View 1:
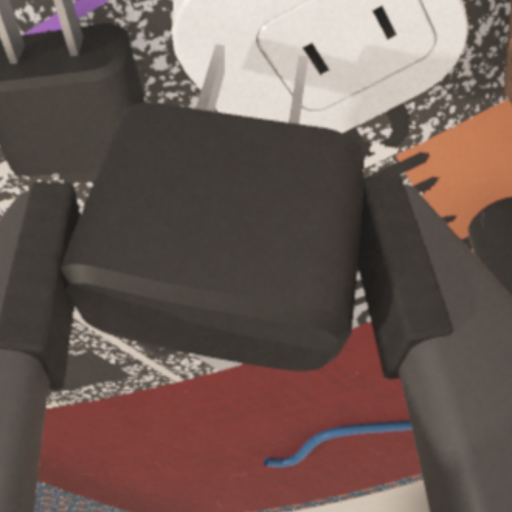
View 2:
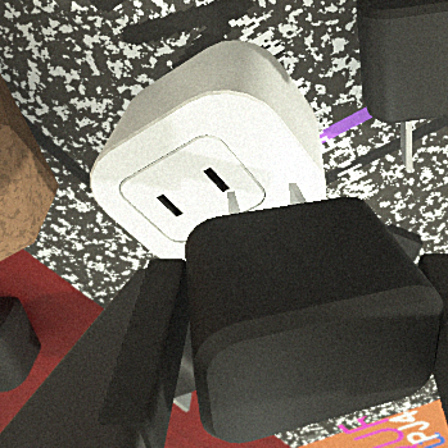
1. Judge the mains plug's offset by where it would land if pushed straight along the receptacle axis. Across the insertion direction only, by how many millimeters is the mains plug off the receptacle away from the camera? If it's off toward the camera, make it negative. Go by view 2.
-4.2 mm

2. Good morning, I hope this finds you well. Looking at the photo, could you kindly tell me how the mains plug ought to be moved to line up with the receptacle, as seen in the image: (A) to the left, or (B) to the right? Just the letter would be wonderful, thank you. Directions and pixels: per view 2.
A

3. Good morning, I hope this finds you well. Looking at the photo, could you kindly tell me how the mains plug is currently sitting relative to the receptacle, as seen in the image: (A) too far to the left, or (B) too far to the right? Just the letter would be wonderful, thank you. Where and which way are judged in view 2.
B

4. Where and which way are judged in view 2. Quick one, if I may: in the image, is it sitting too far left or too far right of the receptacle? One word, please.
right

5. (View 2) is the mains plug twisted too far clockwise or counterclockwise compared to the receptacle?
clockwise

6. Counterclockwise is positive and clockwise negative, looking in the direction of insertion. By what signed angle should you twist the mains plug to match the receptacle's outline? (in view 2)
+33°

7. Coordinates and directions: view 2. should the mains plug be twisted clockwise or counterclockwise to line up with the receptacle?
counterclockwise

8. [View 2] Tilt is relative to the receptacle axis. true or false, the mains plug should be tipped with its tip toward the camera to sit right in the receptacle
true

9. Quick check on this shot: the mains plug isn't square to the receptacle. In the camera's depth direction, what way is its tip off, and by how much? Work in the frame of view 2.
Away from the camera, 12°

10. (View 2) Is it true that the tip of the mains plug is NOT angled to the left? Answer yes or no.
no

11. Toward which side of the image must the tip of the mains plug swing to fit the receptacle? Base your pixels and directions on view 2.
Right

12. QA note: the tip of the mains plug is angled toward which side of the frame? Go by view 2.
Left
